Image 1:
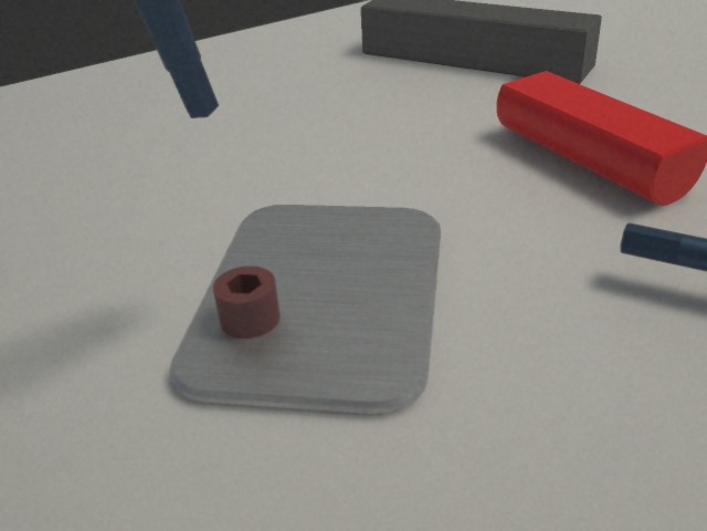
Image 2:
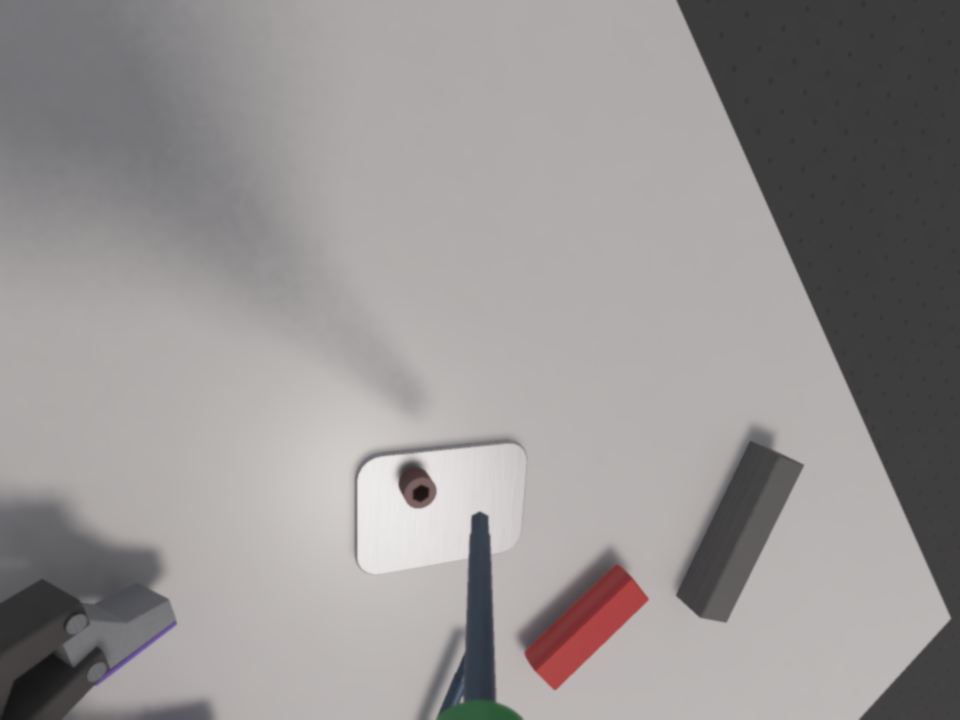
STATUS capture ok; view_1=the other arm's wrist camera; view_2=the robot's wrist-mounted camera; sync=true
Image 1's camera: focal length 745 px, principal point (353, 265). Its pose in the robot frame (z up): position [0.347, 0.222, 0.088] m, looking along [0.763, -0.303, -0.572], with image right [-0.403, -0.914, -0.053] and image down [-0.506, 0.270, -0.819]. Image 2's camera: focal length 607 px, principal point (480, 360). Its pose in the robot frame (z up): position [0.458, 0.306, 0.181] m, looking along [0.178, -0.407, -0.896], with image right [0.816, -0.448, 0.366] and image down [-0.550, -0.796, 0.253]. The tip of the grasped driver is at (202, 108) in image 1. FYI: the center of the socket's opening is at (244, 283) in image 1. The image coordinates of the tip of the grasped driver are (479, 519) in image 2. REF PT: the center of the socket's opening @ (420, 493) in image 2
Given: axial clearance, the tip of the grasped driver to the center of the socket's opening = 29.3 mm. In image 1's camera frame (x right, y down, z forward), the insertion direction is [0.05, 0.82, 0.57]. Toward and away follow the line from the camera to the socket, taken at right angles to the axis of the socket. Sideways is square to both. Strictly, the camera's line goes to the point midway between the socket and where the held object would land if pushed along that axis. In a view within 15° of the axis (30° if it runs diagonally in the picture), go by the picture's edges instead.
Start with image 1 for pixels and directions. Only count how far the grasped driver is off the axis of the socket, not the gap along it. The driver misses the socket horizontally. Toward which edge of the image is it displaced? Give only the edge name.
left
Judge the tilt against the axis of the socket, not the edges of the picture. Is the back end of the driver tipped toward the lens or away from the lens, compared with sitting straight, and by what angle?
Toward the lens, 19°
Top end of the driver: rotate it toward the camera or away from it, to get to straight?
Away
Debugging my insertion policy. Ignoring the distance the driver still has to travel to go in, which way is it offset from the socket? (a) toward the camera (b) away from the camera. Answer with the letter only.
b
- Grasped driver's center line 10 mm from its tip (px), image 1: (182, 60)
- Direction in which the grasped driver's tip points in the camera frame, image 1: [0.14, 0.55, 0.82]
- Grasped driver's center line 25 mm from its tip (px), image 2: (479, 568)
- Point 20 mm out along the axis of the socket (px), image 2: (440, 524)
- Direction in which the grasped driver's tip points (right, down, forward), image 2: [0.00, -0.21, 0.98]
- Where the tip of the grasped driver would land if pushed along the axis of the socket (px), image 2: (446, 475)
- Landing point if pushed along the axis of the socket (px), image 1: (229, 255)
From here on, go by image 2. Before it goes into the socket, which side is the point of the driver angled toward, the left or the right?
It's angled toward the right.
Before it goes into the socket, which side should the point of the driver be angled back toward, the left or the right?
It should be angled back toward the left.
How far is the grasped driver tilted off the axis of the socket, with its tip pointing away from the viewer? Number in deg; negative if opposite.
14
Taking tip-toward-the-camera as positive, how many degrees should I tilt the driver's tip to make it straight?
14 degrees
